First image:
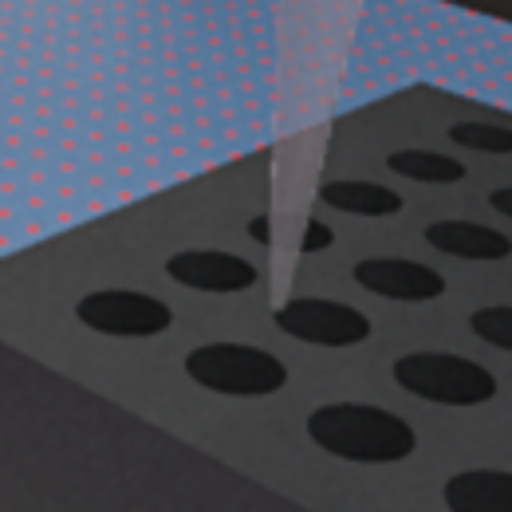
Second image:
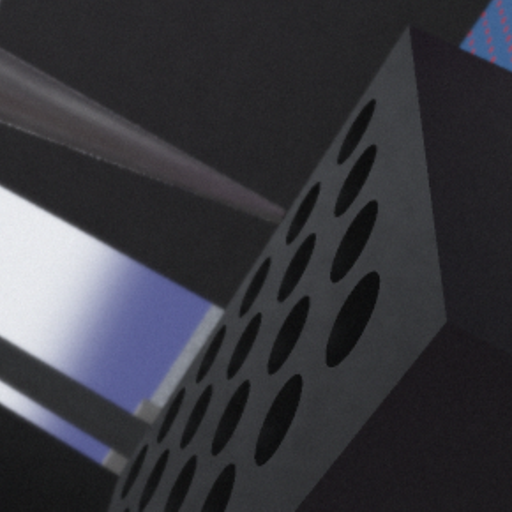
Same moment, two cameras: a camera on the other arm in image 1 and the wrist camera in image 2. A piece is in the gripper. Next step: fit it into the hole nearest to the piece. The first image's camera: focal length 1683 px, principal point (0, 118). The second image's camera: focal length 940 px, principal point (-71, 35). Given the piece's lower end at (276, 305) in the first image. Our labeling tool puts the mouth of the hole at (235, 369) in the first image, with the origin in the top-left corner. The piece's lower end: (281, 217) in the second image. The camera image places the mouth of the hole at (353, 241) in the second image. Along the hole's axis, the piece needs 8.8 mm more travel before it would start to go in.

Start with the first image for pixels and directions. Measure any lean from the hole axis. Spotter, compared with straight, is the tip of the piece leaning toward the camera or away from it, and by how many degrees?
Toward the camera, 3°

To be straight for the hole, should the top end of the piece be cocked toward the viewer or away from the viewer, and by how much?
Toward the viewer, 3°

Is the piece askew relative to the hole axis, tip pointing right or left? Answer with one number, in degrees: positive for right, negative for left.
-1

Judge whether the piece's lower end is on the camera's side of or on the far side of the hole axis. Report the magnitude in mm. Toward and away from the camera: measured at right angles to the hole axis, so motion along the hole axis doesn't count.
Far side, 1 mm

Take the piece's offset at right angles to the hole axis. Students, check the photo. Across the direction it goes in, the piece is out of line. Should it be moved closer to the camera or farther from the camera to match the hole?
Closer

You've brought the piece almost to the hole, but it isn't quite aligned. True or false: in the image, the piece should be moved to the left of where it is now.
True
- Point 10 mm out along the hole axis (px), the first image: (244, 297)
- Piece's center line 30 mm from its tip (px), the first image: (309, 69)
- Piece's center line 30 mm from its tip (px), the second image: (84, 125)
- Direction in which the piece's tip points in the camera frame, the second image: [0.88, 0.41, -0.25]
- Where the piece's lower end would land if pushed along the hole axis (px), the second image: (342, 248)
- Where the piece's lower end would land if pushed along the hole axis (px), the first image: (268, 368)

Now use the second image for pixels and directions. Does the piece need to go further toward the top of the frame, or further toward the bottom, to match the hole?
Further toward the top
